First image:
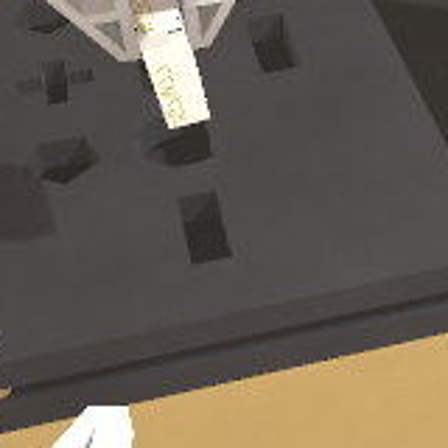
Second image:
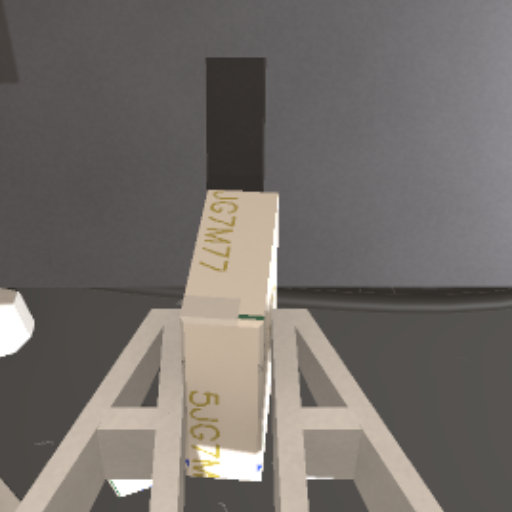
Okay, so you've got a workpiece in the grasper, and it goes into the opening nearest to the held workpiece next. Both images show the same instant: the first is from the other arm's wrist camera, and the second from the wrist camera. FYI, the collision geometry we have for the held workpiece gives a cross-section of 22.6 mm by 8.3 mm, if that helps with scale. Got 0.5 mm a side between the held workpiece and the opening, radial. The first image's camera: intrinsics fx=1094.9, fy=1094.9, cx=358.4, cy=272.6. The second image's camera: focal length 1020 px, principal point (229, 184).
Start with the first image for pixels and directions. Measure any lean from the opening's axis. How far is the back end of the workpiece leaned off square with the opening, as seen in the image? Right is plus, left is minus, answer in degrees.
-6°
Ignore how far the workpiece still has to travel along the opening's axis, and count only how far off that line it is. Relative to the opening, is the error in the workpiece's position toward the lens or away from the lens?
Toward the lens
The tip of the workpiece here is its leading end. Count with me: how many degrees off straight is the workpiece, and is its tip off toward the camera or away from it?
6 degrees, away from the camera.
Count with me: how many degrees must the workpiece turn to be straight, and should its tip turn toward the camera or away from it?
6 degrees, toward the camera.
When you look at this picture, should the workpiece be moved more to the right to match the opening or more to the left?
left
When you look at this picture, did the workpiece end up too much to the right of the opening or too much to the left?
right
